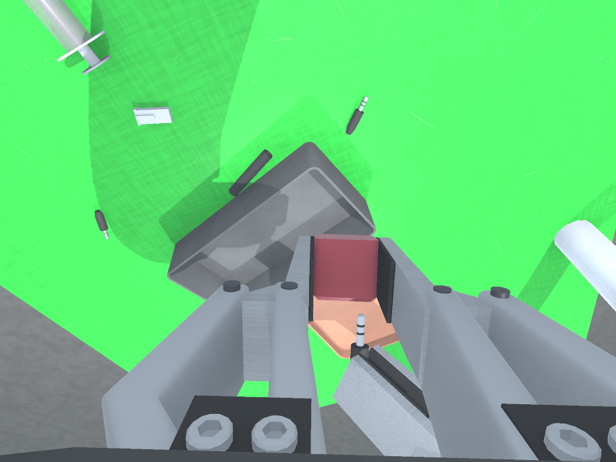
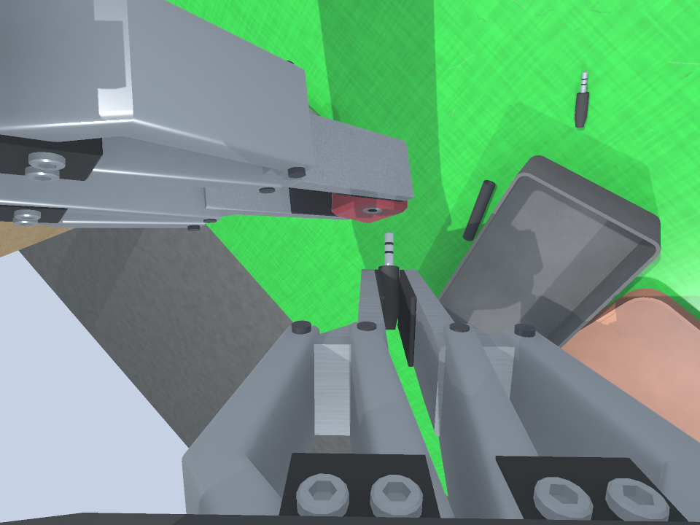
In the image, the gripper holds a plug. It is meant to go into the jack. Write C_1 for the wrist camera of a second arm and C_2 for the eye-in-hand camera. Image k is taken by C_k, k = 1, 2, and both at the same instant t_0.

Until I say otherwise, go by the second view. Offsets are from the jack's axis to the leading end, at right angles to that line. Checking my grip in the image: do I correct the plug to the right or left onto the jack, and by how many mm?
Left, 7 mm
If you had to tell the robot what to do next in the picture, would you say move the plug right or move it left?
I'd say move it left.
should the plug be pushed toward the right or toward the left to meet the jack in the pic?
toward the left
